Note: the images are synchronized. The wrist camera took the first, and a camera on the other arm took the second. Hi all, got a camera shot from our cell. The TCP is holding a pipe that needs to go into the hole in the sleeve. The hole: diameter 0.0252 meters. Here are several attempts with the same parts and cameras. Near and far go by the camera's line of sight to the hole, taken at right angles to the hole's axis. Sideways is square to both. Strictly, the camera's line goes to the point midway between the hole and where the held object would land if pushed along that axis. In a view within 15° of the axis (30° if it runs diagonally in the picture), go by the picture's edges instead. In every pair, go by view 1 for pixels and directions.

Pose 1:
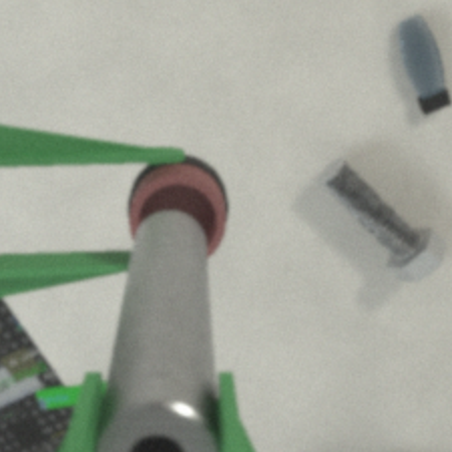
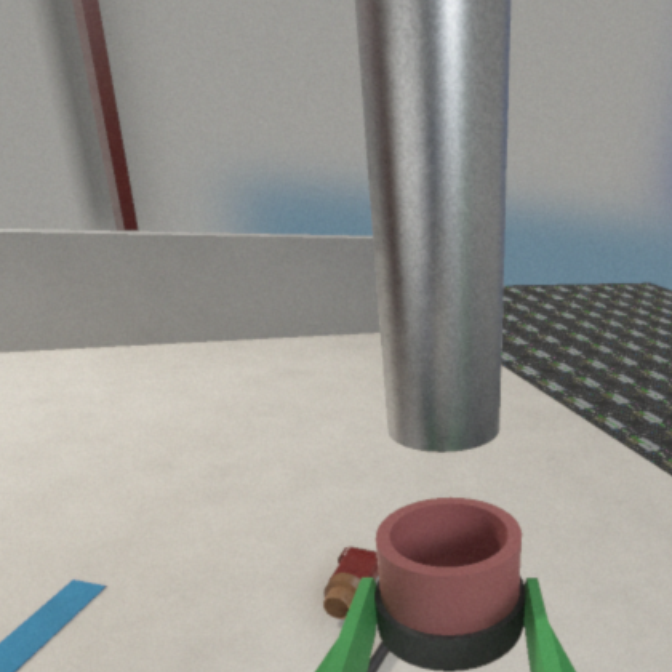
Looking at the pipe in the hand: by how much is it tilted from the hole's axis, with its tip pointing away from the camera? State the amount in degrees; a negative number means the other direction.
0.0

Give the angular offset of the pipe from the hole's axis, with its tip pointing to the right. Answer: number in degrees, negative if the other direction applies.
0.0

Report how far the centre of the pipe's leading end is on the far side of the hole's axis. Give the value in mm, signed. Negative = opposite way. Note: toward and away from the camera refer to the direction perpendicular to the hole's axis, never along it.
-0.4
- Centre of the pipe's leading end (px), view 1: x=169, y=245
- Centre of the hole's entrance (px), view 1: x=177, y=222
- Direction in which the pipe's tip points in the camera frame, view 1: [0.04, -0.40, 0.92]

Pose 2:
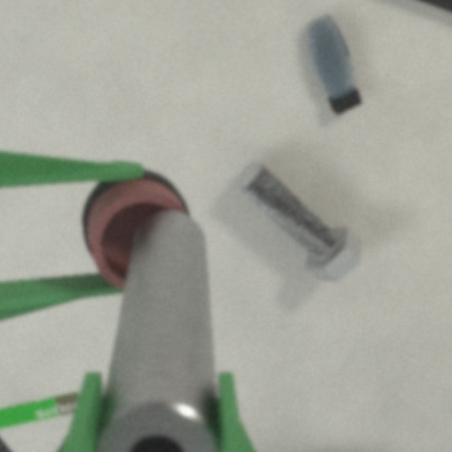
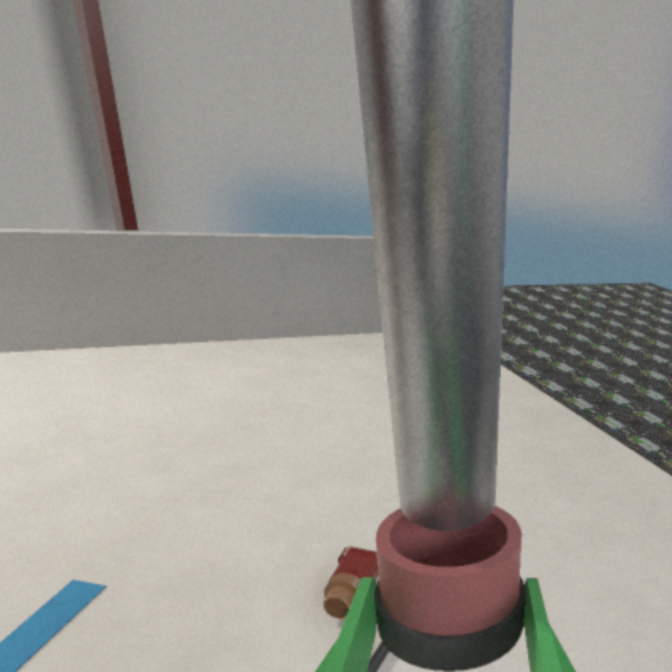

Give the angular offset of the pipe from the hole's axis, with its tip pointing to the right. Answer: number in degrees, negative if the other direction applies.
+9.0
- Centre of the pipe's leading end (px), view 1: x=169, y=245
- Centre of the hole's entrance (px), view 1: x=143, y=243
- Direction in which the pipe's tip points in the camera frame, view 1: [0.04, -0.40, 0.92]
